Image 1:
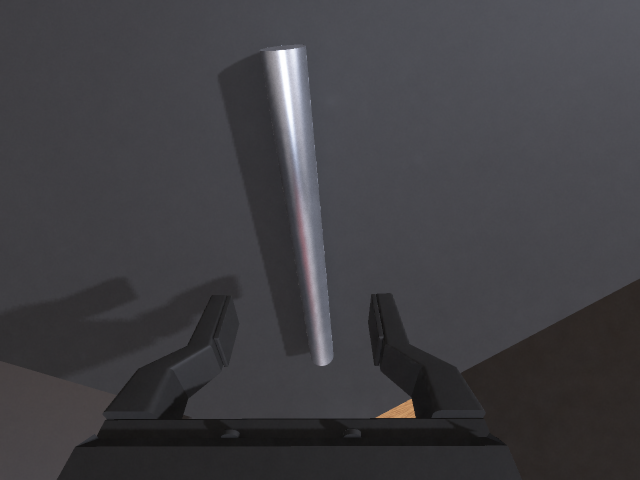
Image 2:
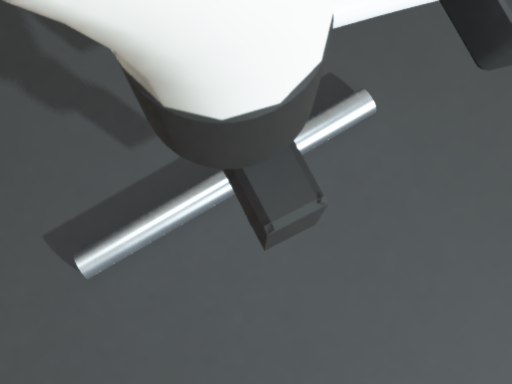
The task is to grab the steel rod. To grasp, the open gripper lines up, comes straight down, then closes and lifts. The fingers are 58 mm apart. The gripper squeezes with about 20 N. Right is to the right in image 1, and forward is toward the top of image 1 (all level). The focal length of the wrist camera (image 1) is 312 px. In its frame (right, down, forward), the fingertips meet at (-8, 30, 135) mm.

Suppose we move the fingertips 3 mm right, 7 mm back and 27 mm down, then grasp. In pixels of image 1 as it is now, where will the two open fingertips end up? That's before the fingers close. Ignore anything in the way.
(254, 278) and (367, 277)

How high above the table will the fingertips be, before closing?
28 mm

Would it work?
No

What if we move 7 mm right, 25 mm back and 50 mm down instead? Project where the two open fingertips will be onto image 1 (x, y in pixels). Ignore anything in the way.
(272, 273) and (367, 272)

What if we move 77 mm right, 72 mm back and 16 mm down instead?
(385, 367) and (481, 366)

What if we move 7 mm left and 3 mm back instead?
(222, 313) and (353, 312)

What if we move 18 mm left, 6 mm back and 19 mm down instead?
(209, 288) and (326, 287)
